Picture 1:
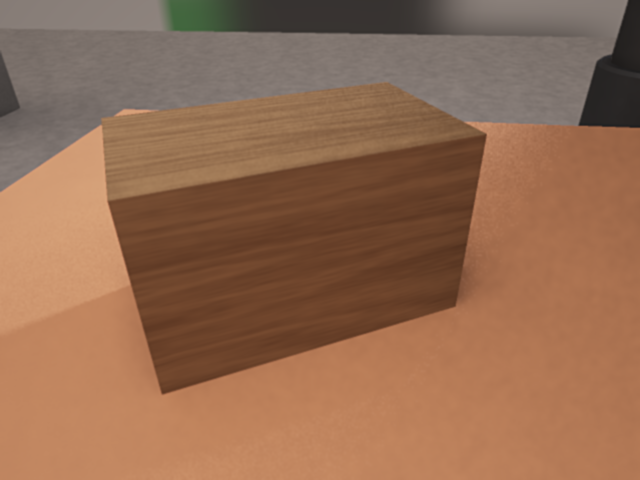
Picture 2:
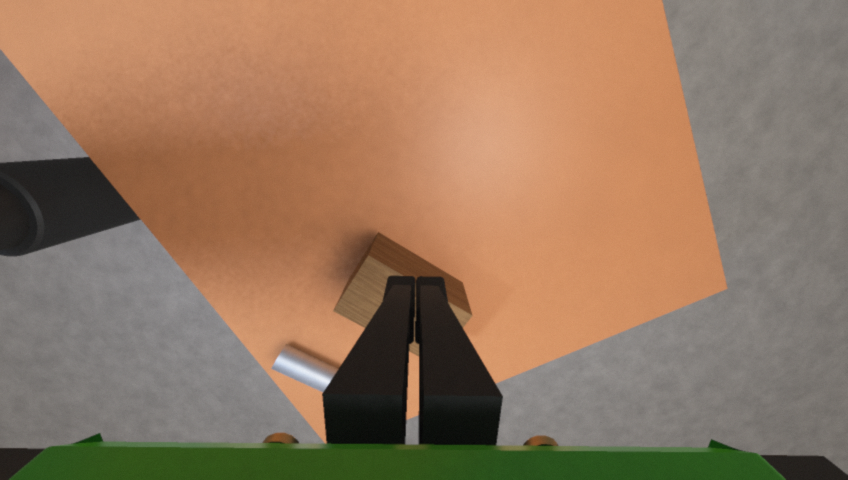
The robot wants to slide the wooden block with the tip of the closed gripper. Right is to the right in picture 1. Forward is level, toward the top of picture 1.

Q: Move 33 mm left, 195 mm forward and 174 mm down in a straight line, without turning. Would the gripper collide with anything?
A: No.
